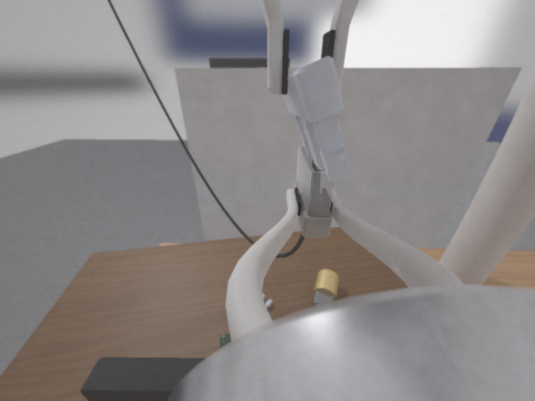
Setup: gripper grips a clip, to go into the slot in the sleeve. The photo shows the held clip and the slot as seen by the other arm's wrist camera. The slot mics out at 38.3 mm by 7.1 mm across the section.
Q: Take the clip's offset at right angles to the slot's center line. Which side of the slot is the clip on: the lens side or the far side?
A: the lens side
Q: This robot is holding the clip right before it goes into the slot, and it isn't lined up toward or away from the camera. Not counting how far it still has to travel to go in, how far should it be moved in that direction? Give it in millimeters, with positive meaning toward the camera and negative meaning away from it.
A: -21.3 mm
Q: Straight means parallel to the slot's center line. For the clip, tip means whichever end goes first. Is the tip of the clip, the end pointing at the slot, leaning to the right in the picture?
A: Yes
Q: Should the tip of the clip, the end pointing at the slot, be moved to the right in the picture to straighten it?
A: No
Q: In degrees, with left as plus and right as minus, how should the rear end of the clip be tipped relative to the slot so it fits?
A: -21°
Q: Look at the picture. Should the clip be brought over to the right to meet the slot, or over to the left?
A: left
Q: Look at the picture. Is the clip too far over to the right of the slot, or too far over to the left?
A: right
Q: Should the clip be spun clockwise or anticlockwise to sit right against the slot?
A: clockwise
